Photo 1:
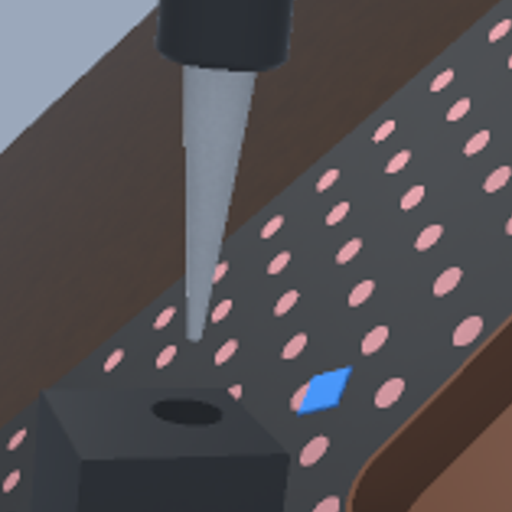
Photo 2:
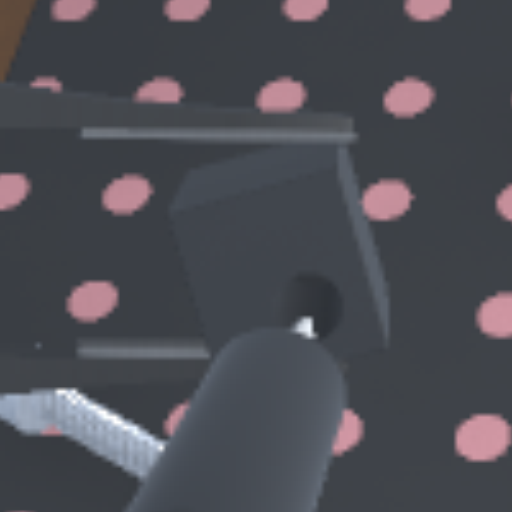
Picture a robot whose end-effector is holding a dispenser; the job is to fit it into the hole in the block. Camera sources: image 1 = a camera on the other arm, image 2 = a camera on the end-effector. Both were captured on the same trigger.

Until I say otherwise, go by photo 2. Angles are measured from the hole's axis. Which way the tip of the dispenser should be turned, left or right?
It should be turned to the left.
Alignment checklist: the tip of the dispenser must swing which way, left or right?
left
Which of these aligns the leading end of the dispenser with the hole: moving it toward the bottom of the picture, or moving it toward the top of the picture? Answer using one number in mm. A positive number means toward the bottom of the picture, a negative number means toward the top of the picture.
0
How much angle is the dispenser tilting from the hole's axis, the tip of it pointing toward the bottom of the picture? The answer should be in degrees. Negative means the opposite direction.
0
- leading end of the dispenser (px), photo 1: [194, 337]
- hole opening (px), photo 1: [187, 411]
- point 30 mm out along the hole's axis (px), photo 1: [210, 190]
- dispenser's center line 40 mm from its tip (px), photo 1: [223, 32]
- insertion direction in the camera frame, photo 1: [-0.08, 0.98, 0.16]
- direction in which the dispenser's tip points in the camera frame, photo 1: [-0.08, 0.97, 0.22]
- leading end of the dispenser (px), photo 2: [306, 323]
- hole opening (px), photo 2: [308, 307]
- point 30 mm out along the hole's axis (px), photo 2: [301, 361]
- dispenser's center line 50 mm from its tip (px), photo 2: [262, 424]
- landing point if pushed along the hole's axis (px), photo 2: [308, 306]
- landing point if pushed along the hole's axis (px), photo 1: [186, 411]
